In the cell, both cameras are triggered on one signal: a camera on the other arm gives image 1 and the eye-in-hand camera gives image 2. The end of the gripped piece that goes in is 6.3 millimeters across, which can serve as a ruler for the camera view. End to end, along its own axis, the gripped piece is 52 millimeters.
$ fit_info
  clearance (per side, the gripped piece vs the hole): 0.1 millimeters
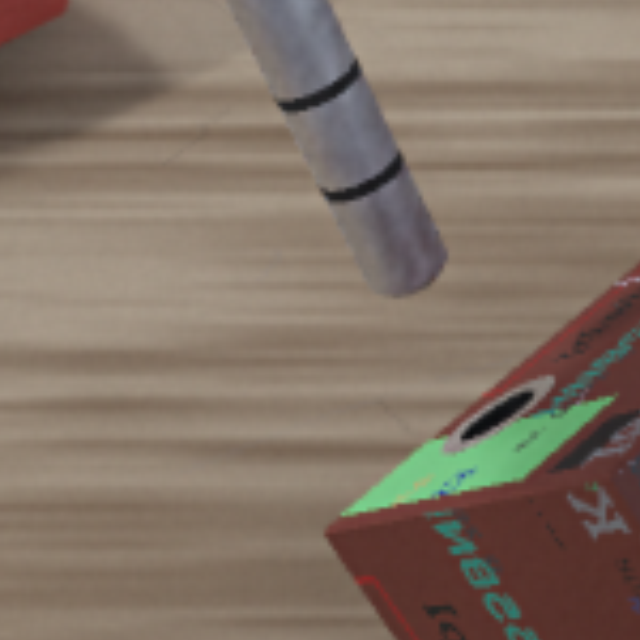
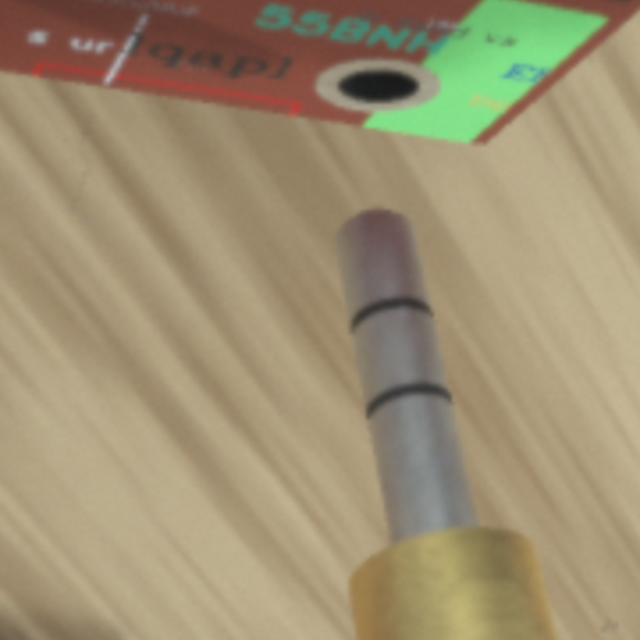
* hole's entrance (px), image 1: [498, 415]
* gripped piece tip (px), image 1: [413, 280]
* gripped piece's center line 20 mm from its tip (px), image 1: [298, 43]
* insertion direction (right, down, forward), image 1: [0.55, 0.79, 0.26]
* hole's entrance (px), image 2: [378, 86]
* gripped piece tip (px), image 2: [372, 225]
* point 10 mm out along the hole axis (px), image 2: [379, 202]
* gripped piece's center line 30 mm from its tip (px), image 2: [442, 571]
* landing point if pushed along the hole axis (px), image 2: [371, 86]
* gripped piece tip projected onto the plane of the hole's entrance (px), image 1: [500, 412]

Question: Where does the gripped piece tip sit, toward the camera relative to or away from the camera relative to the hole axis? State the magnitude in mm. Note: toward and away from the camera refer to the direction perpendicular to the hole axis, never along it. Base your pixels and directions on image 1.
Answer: away, 0.5 mm

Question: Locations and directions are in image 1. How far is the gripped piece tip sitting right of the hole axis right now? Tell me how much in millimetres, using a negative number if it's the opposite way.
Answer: 0.3

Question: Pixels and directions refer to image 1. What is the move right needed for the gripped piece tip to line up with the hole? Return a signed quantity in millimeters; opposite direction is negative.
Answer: -0.3

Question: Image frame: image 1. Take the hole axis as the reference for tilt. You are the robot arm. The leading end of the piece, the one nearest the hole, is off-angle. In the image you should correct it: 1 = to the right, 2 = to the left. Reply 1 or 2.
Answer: 1

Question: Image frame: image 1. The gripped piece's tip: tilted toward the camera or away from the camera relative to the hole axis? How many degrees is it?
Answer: away, 17.2°

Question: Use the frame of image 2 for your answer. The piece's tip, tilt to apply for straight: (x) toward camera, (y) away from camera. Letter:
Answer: x

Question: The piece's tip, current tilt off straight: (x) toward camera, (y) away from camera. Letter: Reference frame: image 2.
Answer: y

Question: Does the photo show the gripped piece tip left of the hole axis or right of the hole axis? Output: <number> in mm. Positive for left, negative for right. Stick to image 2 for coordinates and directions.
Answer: 0.6
